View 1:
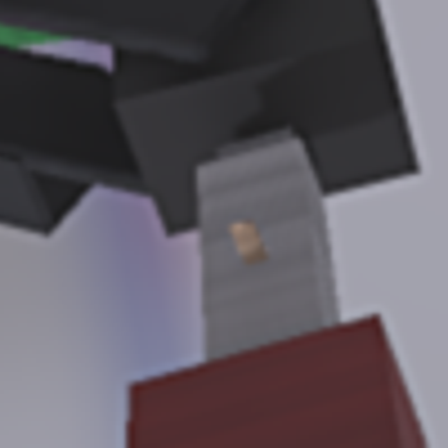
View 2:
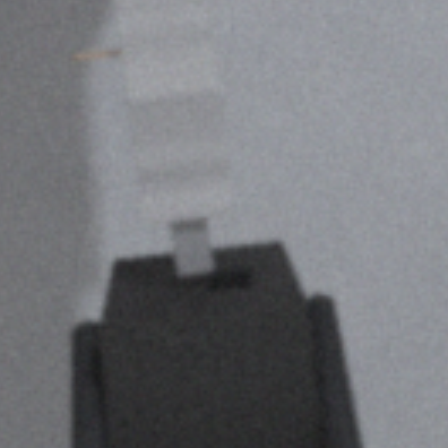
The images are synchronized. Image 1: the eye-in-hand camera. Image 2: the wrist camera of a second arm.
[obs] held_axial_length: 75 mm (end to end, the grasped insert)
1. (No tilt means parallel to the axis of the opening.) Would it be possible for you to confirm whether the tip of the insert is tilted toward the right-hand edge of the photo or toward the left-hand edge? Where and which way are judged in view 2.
It is tilted toward the right-hand edge.

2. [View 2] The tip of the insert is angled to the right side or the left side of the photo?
It is angled to the right side.

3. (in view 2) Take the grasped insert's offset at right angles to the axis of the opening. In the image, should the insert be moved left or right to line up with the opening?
Right

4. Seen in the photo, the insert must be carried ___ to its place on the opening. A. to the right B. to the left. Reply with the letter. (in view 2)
A
